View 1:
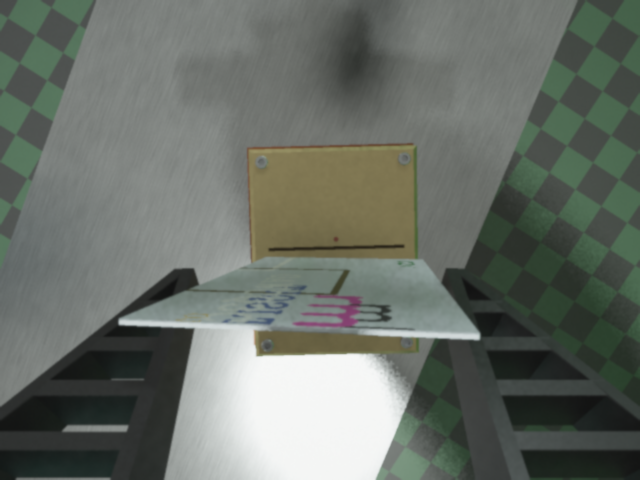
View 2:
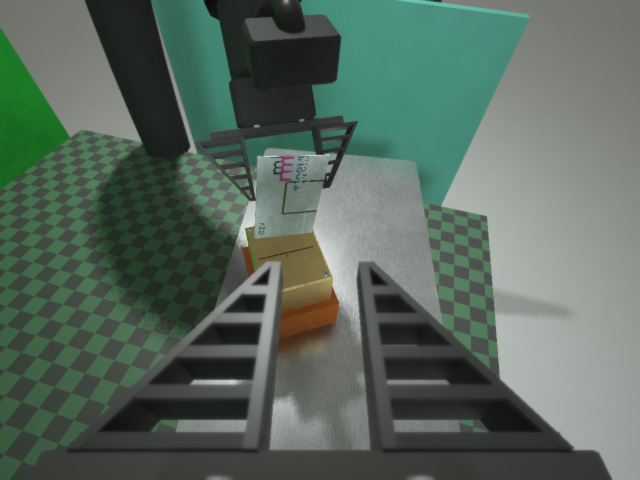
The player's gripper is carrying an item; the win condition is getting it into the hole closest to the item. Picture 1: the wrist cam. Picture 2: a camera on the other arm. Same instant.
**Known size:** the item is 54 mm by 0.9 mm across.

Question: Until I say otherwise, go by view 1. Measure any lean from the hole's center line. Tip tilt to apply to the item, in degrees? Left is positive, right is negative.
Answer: +8°
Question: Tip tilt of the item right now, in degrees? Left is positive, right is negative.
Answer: -8°
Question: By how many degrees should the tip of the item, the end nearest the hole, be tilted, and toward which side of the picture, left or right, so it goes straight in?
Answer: 8° to the left
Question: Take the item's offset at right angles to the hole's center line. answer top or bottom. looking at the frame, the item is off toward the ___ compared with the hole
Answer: bottom
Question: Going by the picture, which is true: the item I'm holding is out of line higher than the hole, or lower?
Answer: lower
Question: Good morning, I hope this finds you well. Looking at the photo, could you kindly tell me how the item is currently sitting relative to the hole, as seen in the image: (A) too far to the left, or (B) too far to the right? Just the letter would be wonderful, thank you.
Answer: B
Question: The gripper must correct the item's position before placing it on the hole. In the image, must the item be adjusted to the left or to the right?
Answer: To the left
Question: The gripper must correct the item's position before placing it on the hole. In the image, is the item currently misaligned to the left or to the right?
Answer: To the right
